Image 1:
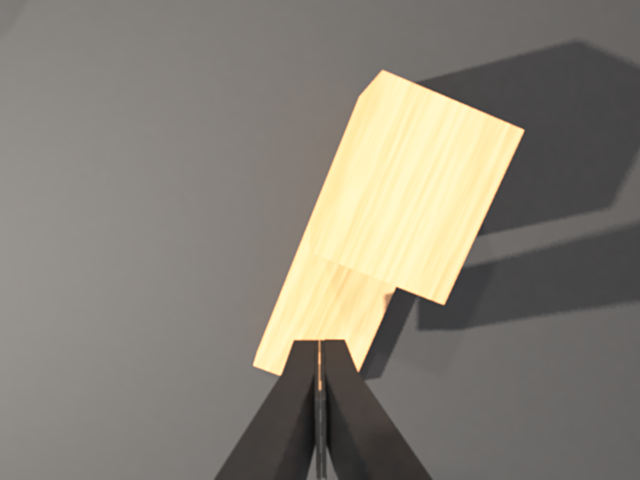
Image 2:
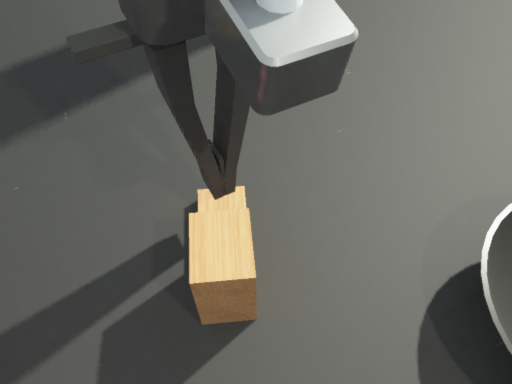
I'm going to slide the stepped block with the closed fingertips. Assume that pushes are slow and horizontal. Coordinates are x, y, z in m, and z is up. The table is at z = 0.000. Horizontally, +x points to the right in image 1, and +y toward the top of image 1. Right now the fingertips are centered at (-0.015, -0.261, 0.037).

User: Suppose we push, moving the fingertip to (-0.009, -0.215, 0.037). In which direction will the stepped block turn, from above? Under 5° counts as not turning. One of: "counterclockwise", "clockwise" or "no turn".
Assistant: clockwise
